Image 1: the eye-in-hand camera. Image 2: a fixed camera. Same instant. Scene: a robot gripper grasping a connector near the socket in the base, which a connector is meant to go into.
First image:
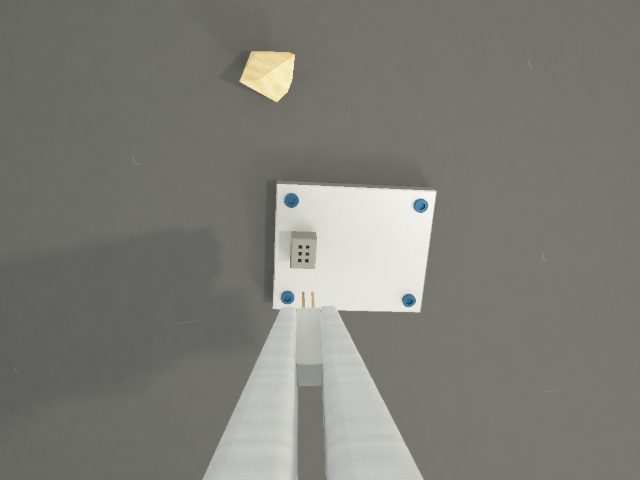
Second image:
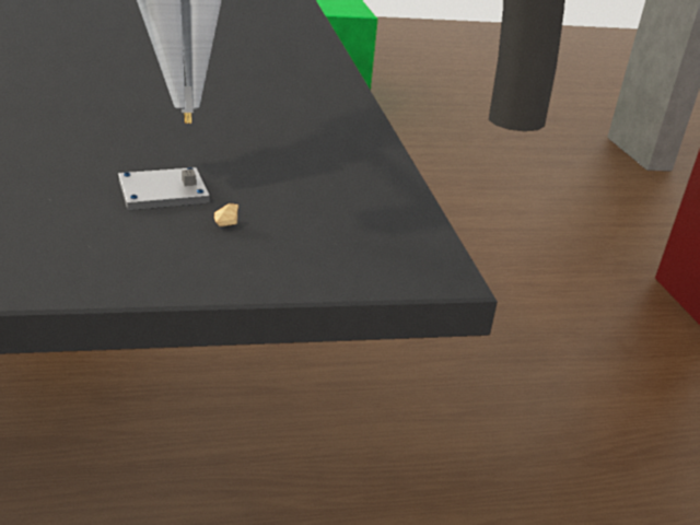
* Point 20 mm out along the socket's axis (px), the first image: [306, 275]
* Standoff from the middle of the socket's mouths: 39 mm
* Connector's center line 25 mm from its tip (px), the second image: [185, 86]
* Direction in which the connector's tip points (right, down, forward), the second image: [0.03, 0.98, 0.22]
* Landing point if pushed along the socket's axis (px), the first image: [302, 252]
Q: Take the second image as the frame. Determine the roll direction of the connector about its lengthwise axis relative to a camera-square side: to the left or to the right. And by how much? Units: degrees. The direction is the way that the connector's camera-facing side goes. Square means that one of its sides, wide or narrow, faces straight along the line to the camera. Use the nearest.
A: Can't tell exactly from this view: somewhere between 10 deg left and 51 deg right. I'd look again from closer, or from another side.
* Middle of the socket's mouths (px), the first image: [303, 253]
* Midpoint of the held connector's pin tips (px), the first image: [308, 299]
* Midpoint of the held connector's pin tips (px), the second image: [188, 122]
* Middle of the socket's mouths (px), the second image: [188, 172]
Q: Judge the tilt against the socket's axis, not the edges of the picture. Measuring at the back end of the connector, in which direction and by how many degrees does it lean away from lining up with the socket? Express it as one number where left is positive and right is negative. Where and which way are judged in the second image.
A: +3°
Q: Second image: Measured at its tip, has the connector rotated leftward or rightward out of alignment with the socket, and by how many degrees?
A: Rightward, 3°
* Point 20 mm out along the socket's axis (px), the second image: [188, 147]
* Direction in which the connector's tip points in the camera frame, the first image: [-0.03, -0.60, 0.80]
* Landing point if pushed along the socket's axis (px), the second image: [189, 172]
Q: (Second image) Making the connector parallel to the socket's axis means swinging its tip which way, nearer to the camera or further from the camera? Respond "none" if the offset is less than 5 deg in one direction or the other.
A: Further
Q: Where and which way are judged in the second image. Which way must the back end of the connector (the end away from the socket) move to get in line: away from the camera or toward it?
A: Toward it
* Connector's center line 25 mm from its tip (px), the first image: [309, 374]
